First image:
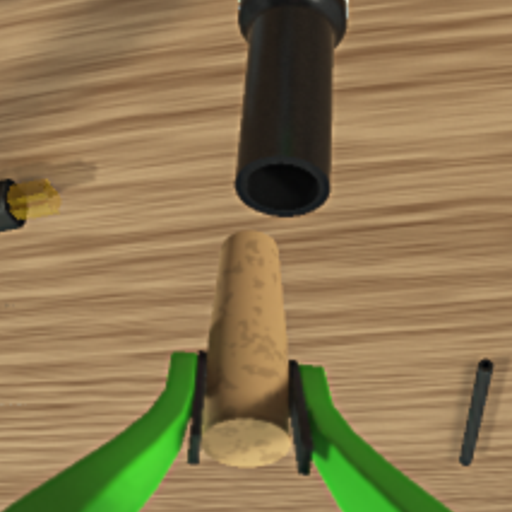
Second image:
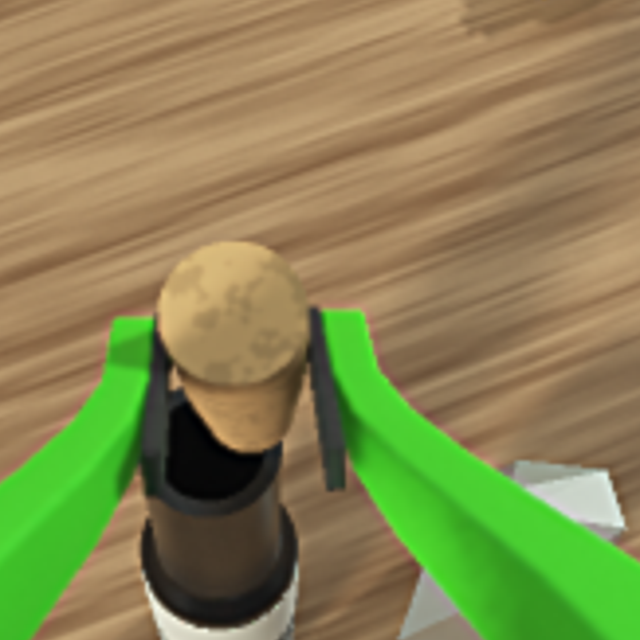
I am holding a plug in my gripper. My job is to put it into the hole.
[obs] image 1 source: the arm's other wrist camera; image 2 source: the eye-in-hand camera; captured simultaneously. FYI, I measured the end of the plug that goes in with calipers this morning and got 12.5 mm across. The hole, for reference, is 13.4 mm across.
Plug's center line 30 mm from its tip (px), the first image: (246, 395)
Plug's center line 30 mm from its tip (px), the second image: (237, 338)

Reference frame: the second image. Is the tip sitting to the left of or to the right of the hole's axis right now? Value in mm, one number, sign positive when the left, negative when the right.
-5.0

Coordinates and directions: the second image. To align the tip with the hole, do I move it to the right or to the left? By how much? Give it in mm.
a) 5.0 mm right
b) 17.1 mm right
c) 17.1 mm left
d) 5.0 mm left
d
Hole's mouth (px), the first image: (282, 187)
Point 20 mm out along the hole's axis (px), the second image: (203, 388)
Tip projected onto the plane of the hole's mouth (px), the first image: (255, 182)
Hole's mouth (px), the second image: (209, 448)
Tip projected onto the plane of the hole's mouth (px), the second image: (251, 452)
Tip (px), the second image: (250, 408)

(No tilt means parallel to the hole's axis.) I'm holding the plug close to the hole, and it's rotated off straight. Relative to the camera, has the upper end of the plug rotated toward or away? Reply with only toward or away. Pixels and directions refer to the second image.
toward

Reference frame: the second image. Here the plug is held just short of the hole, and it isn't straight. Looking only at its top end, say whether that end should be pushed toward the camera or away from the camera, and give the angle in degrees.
Away from the camera, 8°
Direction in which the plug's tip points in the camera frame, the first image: [0.00, -0.79, 0.61]
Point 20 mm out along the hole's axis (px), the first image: (276, 279)
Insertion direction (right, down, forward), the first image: [0.06, -0.86, 0.51]
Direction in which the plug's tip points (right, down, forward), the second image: [0.03, 0.29, 0.96]
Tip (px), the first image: (249, 250)

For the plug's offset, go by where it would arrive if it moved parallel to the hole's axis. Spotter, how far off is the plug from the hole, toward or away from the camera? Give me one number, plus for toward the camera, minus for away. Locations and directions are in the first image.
+1.0 mm

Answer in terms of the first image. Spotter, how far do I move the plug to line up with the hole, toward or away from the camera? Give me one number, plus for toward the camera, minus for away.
-1.0 mm

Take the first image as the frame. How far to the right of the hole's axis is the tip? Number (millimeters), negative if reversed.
-5.0

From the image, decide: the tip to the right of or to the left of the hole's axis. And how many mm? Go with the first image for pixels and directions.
Left, 5.0 mm

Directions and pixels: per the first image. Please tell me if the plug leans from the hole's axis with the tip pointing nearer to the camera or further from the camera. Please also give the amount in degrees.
Further, 7°
